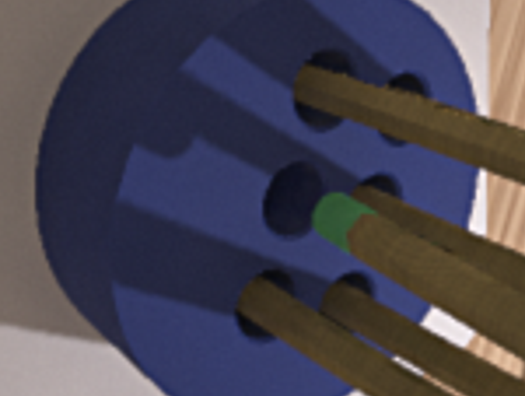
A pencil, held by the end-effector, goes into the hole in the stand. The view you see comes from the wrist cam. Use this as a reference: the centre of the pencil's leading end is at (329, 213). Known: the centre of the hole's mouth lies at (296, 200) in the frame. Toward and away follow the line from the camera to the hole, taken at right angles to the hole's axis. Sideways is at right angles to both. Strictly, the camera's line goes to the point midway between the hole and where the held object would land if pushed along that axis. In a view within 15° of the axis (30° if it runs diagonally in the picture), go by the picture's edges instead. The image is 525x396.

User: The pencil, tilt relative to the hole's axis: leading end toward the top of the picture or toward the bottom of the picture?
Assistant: Up
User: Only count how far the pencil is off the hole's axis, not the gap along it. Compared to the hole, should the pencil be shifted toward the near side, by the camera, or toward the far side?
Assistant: Toward the far side, 9 mm.
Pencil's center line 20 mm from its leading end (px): (395, 252)
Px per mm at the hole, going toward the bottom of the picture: 4.6
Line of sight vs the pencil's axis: 43 degrees
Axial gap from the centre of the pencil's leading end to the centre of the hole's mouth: 20 mm
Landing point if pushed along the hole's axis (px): (269, 183)
